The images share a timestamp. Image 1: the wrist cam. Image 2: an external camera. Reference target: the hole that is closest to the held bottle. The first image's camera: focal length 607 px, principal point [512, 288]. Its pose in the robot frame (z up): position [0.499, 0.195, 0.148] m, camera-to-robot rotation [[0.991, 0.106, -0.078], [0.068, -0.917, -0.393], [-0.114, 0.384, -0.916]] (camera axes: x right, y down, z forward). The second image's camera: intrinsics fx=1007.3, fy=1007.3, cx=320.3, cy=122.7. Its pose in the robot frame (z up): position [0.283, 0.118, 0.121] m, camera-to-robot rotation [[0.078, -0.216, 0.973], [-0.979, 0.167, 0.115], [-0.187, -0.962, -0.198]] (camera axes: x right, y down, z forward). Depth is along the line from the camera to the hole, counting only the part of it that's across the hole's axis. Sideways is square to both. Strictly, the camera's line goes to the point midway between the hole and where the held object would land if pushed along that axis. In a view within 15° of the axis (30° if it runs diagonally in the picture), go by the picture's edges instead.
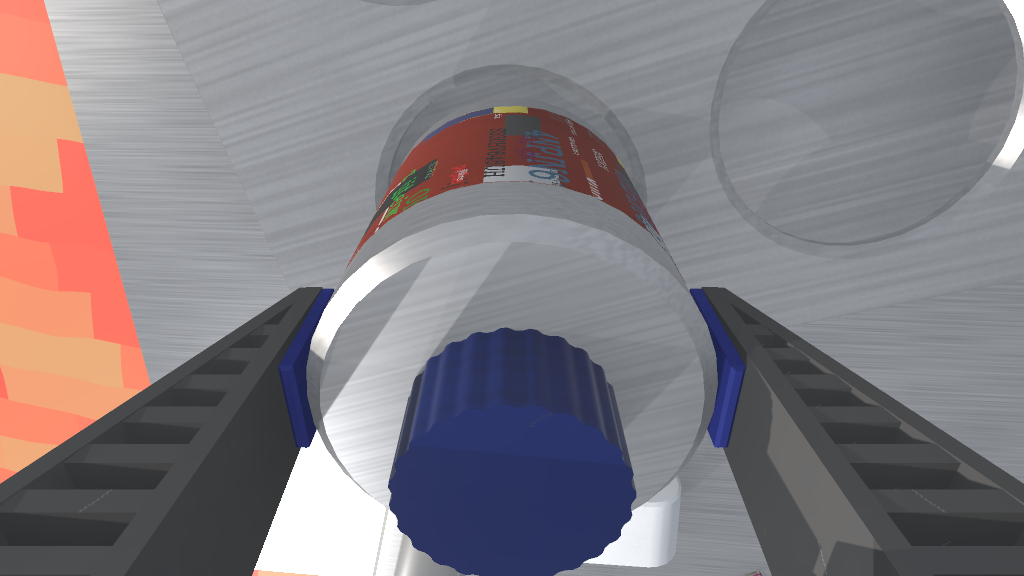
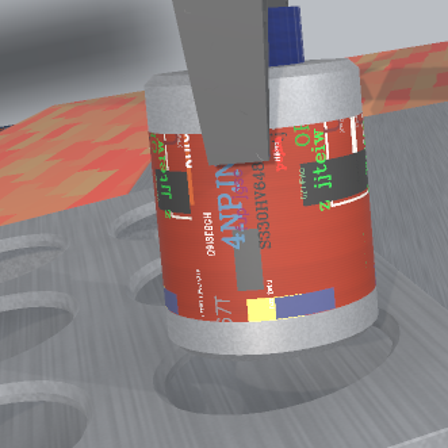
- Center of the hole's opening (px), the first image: [507, 209]
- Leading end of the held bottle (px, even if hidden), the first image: [512, 217]
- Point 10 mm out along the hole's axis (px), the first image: [501, 223]
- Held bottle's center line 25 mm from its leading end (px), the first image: [512, 277]
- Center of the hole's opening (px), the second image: [276, 350]
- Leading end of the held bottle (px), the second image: [274, 329]
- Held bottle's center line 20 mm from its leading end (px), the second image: [266, 240]
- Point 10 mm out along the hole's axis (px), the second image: [267, 308]
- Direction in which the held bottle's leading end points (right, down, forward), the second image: [0.08, 0.99, 0.09]
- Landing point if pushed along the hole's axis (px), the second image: [278, 347]
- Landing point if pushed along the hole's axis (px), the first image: [514, 211]
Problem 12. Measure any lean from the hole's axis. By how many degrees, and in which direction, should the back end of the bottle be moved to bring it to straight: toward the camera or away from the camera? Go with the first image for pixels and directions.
3°, toward the camera
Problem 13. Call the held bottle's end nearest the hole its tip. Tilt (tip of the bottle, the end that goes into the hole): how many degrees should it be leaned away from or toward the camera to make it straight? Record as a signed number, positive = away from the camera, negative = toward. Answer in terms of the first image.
3°
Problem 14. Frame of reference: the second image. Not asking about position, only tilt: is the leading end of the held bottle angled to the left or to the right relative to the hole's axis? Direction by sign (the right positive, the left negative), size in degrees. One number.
-7
